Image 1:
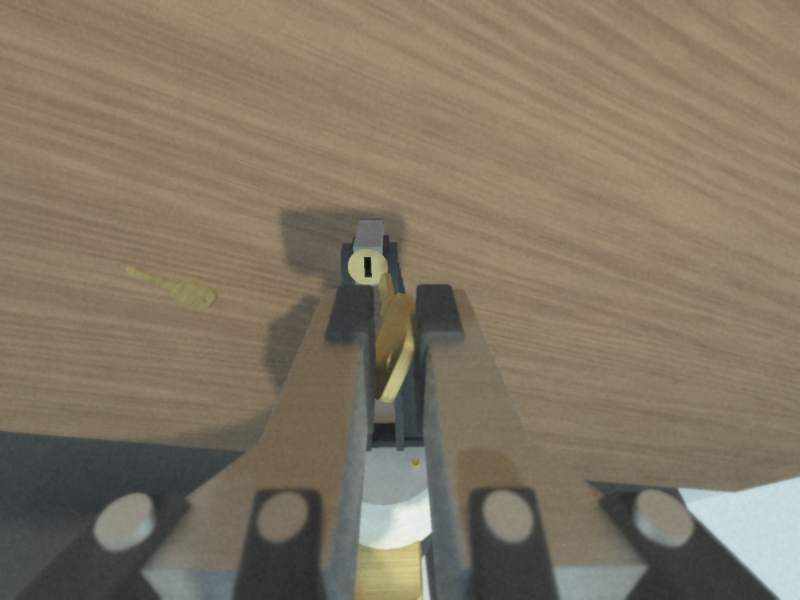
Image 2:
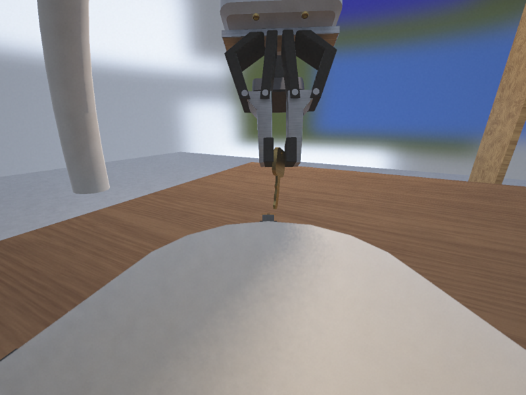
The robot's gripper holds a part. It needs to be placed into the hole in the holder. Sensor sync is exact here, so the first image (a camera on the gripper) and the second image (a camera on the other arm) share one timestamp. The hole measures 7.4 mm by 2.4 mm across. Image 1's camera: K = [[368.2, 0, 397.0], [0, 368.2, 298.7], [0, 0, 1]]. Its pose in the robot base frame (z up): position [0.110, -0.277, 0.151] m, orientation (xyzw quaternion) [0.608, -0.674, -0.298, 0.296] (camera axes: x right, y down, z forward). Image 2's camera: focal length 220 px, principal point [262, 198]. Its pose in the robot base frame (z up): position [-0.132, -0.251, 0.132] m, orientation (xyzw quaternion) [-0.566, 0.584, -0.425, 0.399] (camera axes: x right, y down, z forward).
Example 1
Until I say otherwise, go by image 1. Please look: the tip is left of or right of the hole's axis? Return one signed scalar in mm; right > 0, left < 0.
5.2
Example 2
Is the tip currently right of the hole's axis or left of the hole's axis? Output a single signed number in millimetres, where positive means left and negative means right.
-5.2
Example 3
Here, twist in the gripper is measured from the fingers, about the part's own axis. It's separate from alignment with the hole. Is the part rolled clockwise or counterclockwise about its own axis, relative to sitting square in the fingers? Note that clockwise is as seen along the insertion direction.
clockwise
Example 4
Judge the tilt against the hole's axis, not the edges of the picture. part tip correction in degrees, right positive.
5
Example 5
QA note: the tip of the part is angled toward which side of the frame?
Left
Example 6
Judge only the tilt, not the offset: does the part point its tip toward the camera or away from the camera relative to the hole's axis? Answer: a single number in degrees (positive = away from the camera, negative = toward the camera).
2
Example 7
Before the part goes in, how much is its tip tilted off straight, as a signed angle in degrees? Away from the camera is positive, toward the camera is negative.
+2°
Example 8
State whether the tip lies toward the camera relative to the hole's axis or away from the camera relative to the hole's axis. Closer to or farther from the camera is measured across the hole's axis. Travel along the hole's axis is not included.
away
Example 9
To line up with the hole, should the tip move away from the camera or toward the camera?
toward
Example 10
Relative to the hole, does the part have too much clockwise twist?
Yes.
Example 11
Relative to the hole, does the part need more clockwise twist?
No.
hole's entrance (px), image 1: [367, 267]
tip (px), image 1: [383, 278]
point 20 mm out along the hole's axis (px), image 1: [363, 298]
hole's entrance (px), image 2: [268, 214]
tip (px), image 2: [274, 209]
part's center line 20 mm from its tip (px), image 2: [277, 183]
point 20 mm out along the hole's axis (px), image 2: [268, 188]
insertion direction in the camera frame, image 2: [0.00, 1.00, 0.00]
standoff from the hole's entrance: 4.0 mm
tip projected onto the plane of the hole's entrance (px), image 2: [274, 214]
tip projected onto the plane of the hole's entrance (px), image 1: [383, 272]
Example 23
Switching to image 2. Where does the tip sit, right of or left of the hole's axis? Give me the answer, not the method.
right
